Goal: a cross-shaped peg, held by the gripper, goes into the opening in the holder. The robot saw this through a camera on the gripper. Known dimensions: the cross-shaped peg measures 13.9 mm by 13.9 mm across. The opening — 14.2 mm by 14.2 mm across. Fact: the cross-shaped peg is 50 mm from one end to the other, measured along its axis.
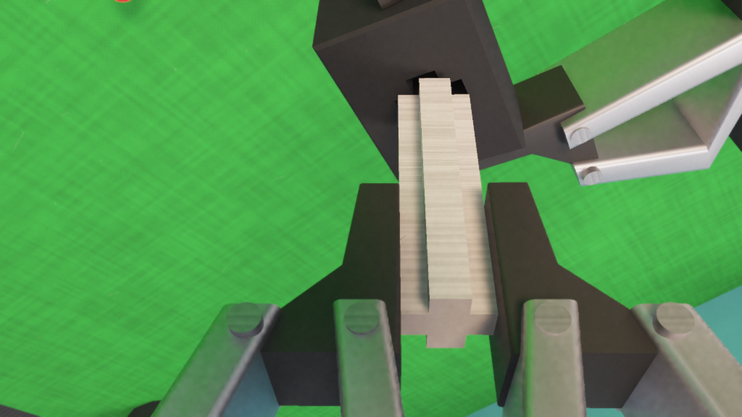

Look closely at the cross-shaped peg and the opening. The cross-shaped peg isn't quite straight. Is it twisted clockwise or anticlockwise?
clockwise
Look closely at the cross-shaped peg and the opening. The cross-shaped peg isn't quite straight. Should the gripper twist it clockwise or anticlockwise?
anticlockwise
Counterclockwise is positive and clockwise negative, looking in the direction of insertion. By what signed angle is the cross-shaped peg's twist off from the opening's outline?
-23°
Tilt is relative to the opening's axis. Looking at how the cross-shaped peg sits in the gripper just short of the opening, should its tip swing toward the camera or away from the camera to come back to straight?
Its tip should swing 2° toward the camera.
